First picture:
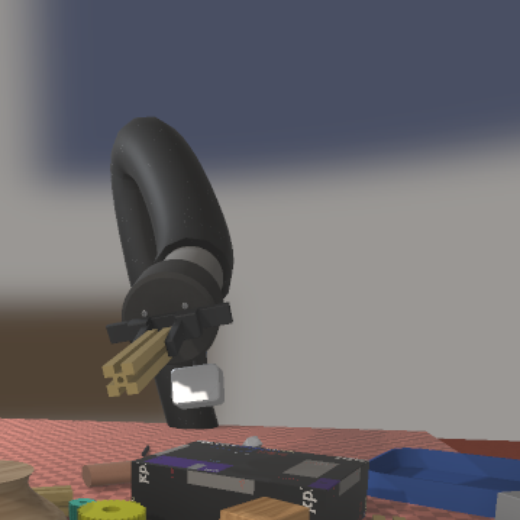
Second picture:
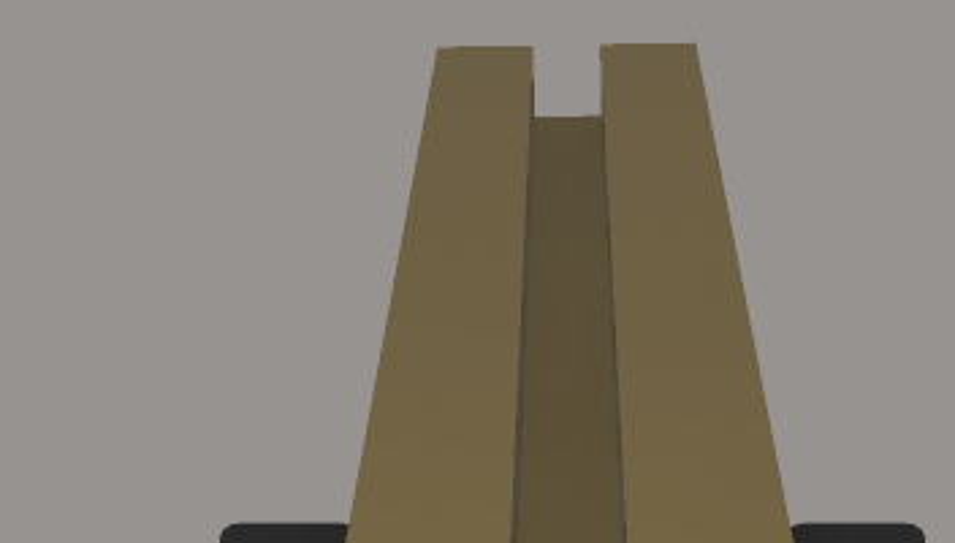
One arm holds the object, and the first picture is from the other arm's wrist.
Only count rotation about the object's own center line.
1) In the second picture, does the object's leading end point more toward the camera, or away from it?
Away
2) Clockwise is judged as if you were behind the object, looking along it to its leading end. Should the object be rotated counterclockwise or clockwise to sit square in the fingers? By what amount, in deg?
0.9° clockwise
